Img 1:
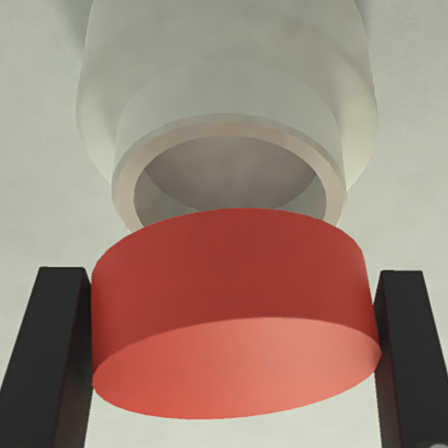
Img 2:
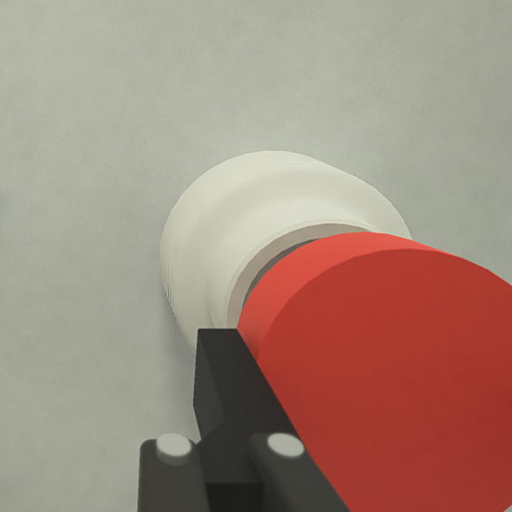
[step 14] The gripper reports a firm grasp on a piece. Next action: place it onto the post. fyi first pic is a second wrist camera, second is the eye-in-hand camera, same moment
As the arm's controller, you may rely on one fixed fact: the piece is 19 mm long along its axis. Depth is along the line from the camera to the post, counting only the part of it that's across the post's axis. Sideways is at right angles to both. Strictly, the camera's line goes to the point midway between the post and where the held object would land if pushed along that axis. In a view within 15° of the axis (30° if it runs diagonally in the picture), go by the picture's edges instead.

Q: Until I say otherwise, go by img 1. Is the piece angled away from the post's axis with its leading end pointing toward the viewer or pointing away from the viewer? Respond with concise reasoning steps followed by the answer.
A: If it were straight, the piece would be seen about 55° from end-on
It's seen about 63° from end-on
Its rear end leans 63 - 55 = 8° away from the viewer, so its leading end points toward the viewer
Final answer: Toward

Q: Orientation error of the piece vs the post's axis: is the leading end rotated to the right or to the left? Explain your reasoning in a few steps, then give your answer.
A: Leading end at (232, 282)
10 mm back along its center line: (237, 329)
If it were straight, that would be at (232, 326)
The difference has a component of 4.4 px to the right
At about 5.42 px/mm, that's 4.4 / 5.42 = 0.8 mm
Its rear end leans asin(0.8 / 10) = 5° that way, so its leading end points to the left
Final answer: Left
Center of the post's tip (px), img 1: (232, 207)
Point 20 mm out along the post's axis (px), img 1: (232, 287)
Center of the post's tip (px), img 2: (324, 317)
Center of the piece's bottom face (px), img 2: (361, 356)
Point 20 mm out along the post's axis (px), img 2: (364, 359)
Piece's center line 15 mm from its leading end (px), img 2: (394, 385)
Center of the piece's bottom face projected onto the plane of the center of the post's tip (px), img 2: (324, 317)
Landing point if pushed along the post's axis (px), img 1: (232, 207)
